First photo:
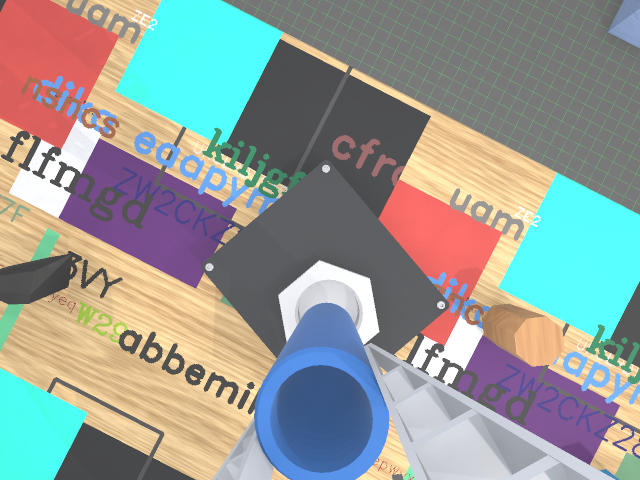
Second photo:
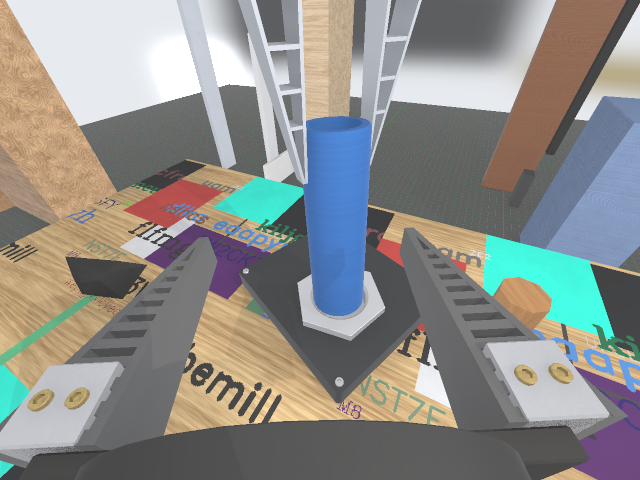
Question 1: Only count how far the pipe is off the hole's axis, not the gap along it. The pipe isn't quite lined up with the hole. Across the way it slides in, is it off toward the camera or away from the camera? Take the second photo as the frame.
toward
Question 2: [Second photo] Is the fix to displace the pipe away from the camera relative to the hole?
Yes
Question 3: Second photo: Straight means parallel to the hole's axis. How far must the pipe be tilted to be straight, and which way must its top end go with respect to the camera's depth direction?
5 degrees, top end toward the camera
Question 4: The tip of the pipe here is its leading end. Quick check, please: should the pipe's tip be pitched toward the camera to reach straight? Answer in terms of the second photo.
No
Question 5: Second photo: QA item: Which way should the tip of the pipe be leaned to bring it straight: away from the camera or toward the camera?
The tip should be leaned 5° away from the camera.
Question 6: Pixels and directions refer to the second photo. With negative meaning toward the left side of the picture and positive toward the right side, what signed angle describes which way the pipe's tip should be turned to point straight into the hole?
-2°
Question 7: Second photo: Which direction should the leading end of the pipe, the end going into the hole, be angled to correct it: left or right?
left
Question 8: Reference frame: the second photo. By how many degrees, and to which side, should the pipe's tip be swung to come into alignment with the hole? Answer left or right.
2 degrees, left
